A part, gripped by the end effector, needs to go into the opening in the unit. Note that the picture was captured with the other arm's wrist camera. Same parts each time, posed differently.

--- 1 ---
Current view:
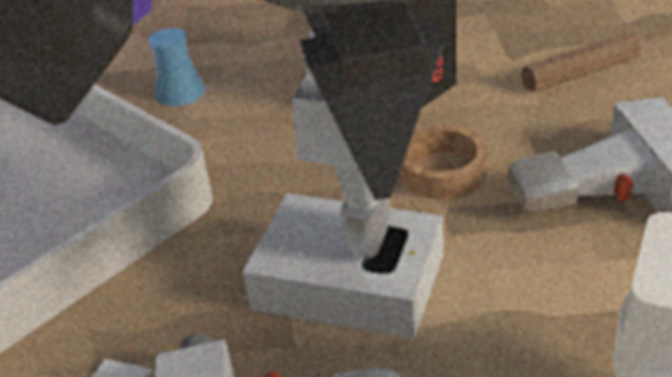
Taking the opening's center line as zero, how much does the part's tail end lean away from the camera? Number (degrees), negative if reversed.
0
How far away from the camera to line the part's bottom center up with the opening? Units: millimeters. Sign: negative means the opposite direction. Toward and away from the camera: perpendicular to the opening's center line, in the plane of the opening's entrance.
-3.1
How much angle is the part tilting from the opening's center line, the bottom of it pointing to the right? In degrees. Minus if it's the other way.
0
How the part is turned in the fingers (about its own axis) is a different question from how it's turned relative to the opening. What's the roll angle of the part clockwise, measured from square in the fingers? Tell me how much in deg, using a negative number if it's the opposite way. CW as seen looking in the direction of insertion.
27

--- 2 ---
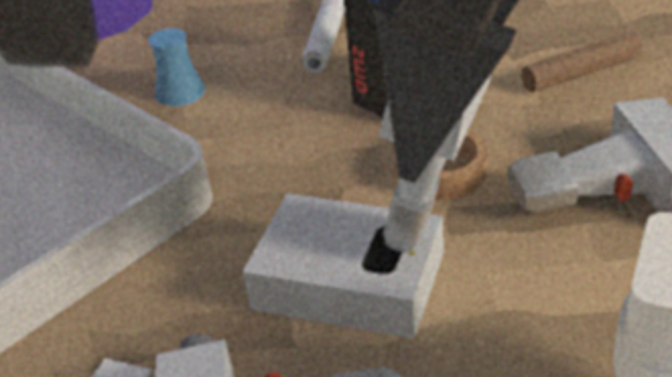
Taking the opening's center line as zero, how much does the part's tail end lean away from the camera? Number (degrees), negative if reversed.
2
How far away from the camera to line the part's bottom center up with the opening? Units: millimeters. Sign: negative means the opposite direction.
-1.5
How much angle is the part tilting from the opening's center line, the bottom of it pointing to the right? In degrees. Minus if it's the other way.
-13
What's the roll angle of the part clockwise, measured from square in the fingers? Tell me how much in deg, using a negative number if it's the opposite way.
0
